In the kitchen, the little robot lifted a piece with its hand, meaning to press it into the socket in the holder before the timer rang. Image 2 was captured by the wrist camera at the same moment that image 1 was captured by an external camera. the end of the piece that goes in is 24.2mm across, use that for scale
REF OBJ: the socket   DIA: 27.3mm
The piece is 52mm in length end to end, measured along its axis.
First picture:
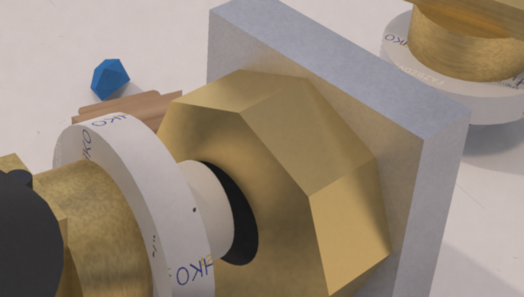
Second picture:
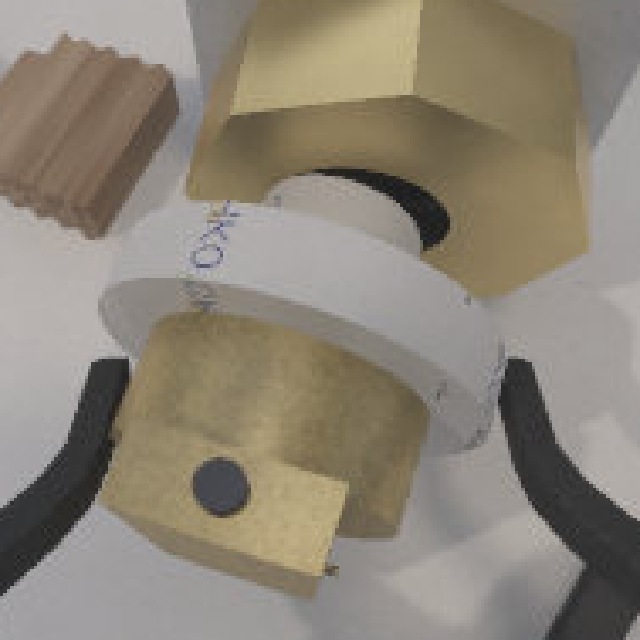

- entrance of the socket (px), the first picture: (218, 213)
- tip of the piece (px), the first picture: (206, 207)
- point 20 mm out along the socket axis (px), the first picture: (152, 251)
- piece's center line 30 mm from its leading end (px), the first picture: (92, 249)
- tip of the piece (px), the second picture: (343, 221)
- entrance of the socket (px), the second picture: (359, 217)
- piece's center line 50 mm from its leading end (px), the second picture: (230, 551)
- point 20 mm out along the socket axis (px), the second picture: (341, 342)
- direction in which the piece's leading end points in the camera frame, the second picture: [0.30, -0.86, 0.42]
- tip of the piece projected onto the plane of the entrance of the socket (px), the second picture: (345, 210)
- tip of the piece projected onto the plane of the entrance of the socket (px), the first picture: (212, 204)

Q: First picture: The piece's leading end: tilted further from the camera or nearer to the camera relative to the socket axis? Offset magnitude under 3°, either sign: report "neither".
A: nearer

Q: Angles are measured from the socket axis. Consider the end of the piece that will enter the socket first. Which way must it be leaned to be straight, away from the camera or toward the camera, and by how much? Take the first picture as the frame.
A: Away from the camera, 4°

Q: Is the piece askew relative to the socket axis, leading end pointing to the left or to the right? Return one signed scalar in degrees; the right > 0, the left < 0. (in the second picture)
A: 9

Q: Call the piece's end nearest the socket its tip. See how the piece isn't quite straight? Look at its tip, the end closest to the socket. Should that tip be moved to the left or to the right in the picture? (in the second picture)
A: Left
